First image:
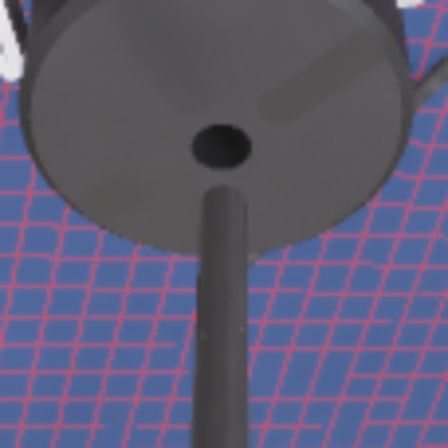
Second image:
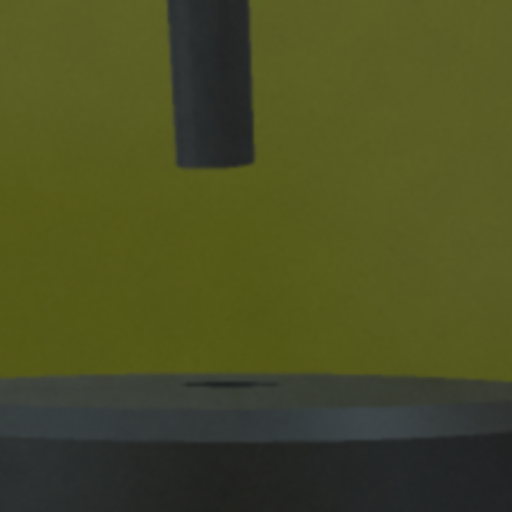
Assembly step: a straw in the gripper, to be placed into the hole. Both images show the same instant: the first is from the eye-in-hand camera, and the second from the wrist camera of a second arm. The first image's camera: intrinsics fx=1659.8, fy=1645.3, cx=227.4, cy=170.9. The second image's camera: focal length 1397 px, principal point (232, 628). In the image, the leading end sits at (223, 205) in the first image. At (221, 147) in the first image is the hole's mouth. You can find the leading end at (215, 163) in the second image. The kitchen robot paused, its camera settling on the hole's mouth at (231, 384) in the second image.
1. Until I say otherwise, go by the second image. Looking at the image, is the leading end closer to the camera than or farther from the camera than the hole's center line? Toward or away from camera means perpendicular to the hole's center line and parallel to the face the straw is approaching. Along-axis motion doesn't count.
closer

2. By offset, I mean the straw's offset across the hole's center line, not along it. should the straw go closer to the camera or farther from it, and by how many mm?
farther from the camera, 3.5 mm

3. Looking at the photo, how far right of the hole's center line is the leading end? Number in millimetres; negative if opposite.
-1.1

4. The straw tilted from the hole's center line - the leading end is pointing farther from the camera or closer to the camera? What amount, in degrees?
farther, 12 degrees

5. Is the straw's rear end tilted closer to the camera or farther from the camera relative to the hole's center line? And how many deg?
closer, 12 degrees
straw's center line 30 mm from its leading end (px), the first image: (221, 366)
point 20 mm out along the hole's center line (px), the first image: (221, 268)
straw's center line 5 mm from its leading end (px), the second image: (211, 79)
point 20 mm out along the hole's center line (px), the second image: (231, 73)
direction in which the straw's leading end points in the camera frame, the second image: [0.04, 0.90, 0.43]
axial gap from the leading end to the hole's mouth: 14.0 mm
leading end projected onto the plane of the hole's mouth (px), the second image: (216, 387)
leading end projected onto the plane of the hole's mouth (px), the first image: (223, 123)
